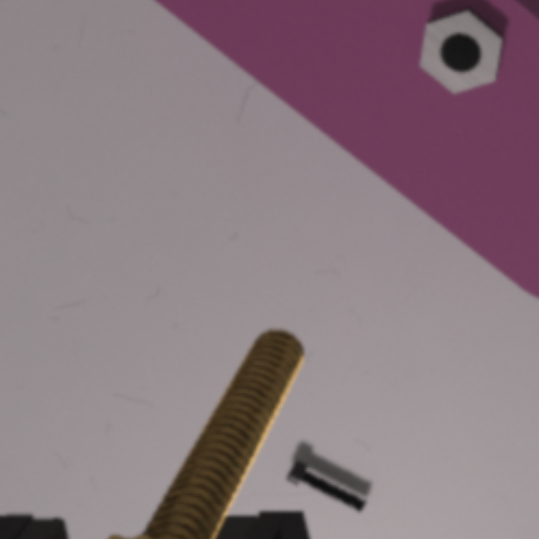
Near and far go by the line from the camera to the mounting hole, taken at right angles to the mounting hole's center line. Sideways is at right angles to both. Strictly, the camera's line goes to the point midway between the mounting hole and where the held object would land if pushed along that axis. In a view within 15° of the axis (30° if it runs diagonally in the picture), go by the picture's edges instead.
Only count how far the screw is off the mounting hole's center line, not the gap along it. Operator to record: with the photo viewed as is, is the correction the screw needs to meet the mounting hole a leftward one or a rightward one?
Rightward
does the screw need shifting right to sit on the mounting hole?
yes
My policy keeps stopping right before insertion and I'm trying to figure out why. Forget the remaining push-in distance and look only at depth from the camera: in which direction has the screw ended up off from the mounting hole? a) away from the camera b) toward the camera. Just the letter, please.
a
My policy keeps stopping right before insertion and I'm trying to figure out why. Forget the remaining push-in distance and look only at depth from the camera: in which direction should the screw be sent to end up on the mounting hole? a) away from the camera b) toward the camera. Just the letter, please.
b
